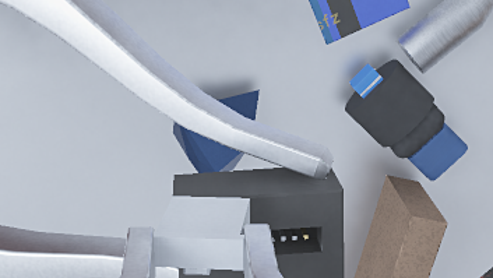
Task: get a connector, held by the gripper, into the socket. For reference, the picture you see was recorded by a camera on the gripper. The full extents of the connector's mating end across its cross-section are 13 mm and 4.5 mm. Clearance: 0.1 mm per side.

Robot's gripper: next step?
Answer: Tilt the connector's tail end 9.4° to the right, pivoting on its leading end. Roll it 2.7° anticlockwise, as seen from its tail end. Move the connector 11.2 mm to the right and 9.3 mm further from the camera. Then guide it straight in.
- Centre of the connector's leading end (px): [211, 209]
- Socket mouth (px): [284, 241]
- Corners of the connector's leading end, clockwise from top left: [173, 195], [249, 197], [249, 222], [174, 220]
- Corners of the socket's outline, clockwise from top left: [245, 231], [321, 226], [322, 251], [247, 257]
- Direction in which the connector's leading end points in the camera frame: [0.15, -0.40, 0.91]
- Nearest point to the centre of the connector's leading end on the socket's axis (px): [285, 246]
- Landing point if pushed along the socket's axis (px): [211, 204]
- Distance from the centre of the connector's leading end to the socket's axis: 14.6 mm
